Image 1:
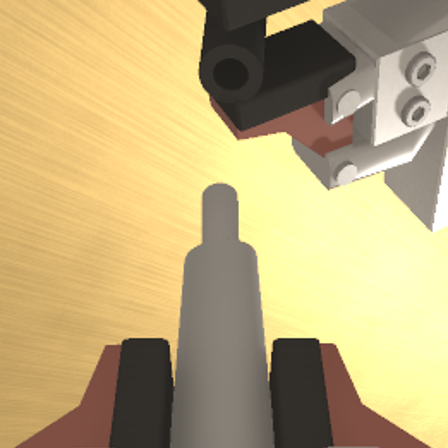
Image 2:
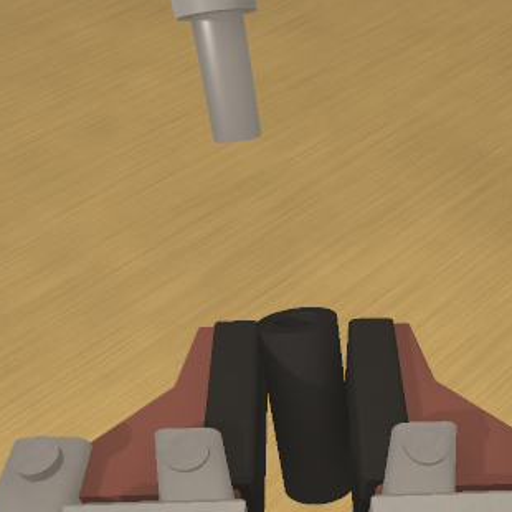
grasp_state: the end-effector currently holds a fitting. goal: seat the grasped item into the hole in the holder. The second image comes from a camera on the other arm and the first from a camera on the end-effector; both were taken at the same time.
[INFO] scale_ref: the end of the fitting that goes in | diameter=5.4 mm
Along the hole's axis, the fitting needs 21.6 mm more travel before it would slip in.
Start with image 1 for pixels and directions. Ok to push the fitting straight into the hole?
Not yet. Tilt the fitting's tail end 5° to the left, pivoting on its tip. Shift the fitting 3.6 mm nearer to the camera. Then guide it straight in.
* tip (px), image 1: x=219, y=195
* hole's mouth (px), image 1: x=230, y=75
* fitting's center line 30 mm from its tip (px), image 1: x=221, y=370
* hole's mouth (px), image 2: x=296, y=319
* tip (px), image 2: x=237, y=139
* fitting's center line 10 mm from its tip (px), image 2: x=220, y=37
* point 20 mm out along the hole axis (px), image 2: x=271, y=150
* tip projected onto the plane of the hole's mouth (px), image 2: x=268, y=321
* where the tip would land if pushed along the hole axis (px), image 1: x=230, y=95
